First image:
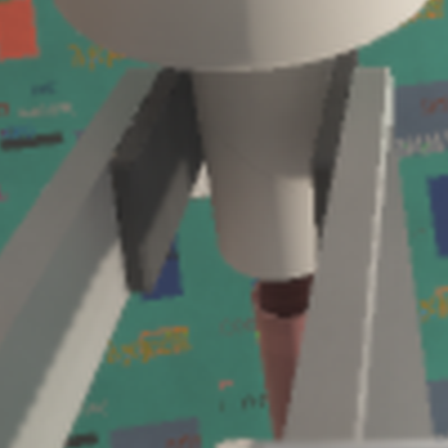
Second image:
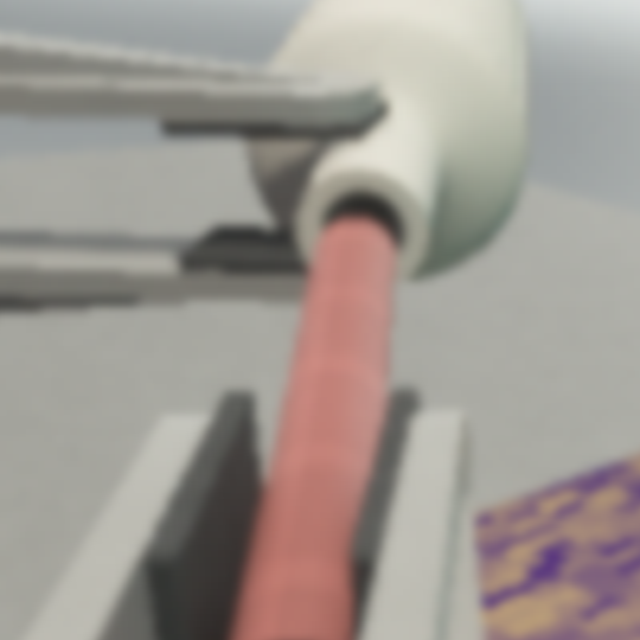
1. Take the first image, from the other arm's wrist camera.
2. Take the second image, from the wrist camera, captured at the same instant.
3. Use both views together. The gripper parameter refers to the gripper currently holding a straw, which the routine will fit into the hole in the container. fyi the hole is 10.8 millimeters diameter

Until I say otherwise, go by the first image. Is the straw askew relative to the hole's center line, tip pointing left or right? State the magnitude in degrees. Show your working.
Tip at [288, 292]
10 mm back along its center line: [294, 342]
If it were straight, that would be at [294, 345]
The difference has a component of 0.5 px right
At about 7.51 px/mm, that's 0.5 / 7.51 = 0.1 mm
Its back end leans asin(0.1 / 10) = 1° that way, so its tip points left
So: left, 1°

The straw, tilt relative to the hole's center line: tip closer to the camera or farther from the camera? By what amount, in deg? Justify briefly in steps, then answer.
Tip at [288, 292]
10 mm back along its center line: [294, 342]
If it were straight, that would be at [294, 345]
The difference has a component of 2.9 px farther from the camera
At about 5.55 px/mm, that's 2.9 / 5.55 = 0.5 mm
Its back end leans asin(0.5 / 10) = 3° that way, so its tip points closer to the camera
So: closer, 3°

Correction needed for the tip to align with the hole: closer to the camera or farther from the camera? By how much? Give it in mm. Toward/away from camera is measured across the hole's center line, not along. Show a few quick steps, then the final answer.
The first image: tip at [288, 292], hole at [283, 233]
The second image: tip at [355, 258], hole at [362, 231]
Let g be the gap along the axis, d the offset away from the first image's camera, and s the offset to the right in the first image
s ≈ -0.1 mm
In the first image it looks 7.5 mm out along the axis: 0.75 g - 0.67 d = 7.5
In the second image it looks 0.1 mm across the axis (right is positive): 0.99 d - 0.15 s = 0.1
Solving: g = 10.1 mm, d = 0.1 mm
So: closer, 0.1 mm
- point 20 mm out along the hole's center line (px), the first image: [295, 344]
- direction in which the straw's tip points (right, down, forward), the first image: [0.00, -0.79, -0.62]
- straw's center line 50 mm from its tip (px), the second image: [330, 436]
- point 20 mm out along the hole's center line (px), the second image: [346, 285]
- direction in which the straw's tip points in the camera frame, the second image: [-0.08, -0.42, 0.90]
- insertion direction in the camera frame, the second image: [-0.03, -0.42, 0.91]
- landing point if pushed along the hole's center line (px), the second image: [363, 232]
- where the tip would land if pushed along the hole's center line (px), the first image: [282, 233]
